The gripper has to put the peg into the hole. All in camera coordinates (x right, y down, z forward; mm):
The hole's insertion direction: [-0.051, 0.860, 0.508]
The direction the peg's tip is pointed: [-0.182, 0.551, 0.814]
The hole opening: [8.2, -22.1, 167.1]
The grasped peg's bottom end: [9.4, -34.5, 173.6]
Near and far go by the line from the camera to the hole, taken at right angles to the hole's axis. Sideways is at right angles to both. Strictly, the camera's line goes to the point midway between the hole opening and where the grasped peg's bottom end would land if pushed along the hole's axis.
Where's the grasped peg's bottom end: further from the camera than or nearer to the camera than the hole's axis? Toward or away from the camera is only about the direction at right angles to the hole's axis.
further

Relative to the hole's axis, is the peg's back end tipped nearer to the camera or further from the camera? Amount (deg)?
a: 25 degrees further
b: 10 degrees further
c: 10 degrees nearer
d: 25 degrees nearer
d

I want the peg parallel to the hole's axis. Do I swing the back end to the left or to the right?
left
